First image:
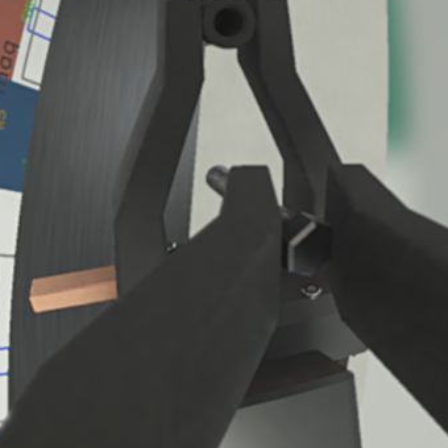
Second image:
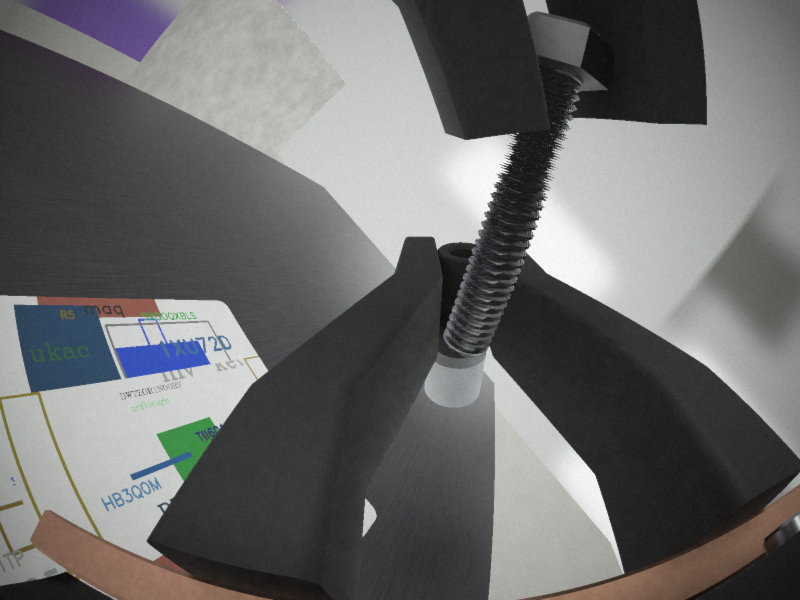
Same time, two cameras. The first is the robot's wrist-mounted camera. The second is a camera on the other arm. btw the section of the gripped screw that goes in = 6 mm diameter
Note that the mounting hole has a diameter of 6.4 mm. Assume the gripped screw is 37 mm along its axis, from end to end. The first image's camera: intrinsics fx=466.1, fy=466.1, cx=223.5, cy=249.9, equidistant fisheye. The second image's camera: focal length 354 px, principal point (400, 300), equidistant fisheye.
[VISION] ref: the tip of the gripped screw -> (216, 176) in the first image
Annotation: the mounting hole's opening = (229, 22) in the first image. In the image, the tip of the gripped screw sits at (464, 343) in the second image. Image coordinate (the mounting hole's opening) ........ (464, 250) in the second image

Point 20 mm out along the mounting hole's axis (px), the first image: (257, 27)
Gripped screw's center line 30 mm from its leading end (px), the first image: (290, 232)
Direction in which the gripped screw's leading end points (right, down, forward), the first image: [-0.44, -0.45, 0.77]
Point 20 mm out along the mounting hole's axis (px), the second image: (470, 155)
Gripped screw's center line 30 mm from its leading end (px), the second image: (549, 94)
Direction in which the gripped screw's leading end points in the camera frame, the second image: [-0.22, 0.85, 0.48]
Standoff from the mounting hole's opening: 1 mm
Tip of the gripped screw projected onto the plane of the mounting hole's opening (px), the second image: (464, 348)
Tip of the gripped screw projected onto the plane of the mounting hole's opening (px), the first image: (216, 175)
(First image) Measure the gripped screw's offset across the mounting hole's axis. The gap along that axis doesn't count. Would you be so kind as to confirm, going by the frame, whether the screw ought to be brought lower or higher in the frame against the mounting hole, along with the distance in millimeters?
Higher, 34 mm
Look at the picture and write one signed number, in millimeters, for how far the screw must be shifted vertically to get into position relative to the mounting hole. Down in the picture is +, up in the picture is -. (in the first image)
-34 mm
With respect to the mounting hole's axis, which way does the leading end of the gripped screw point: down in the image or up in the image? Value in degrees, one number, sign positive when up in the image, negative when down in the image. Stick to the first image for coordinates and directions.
0
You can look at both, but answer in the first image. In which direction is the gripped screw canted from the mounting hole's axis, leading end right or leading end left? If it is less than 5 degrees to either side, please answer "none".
Left
